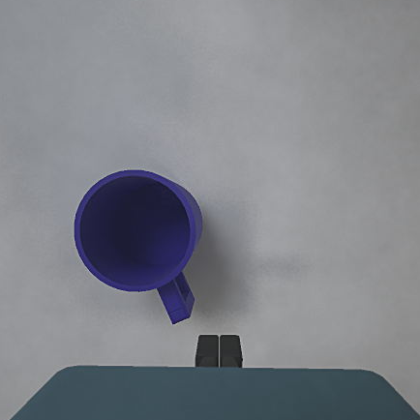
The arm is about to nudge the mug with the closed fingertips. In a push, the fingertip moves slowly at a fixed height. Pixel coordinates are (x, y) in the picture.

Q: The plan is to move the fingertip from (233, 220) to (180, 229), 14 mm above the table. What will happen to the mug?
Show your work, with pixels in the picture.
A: In the picture, it goes mostly left.
The center of mass is at (153, 234). Projected to the push's height, it's at (158, 232).
The push's line passes through the center of mass.
Pushing left, through the center of mass, slides it with almost no turn.
Answer: It slides along with almost no turn.
